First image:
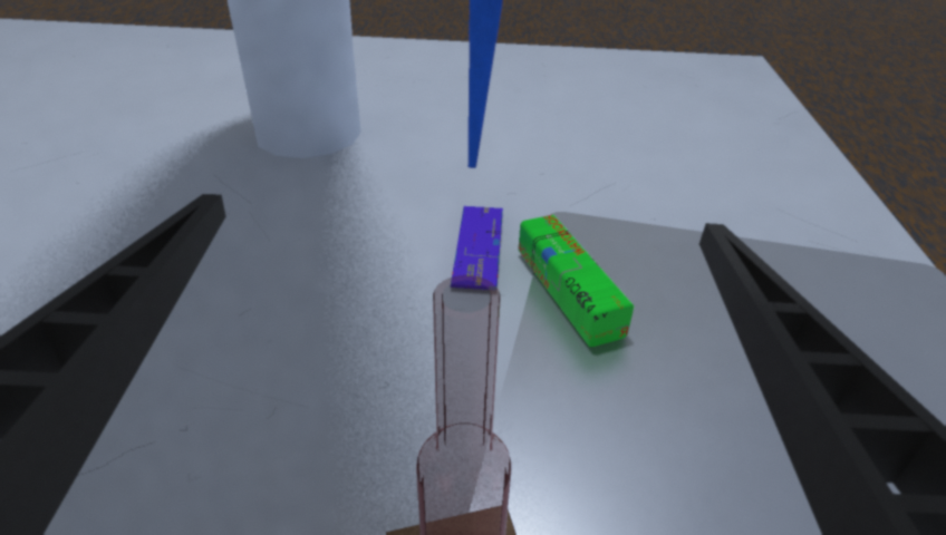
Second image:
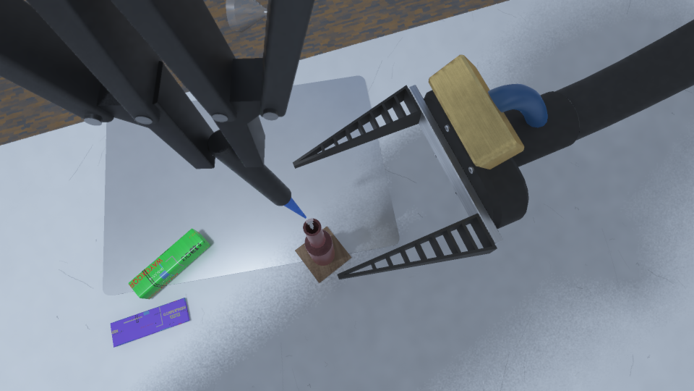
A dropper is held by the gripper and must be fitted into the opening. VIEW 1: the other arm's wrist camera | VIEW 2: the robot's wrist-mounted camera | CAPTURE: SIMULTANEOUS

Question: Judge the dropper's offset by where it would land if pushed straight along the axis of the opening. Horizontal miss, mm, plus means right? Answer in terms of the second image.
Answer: -1.7 mm
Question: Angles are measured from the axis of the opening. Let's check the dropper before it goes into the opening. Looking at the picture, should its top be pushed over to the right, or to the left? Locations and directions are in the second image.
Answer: Right
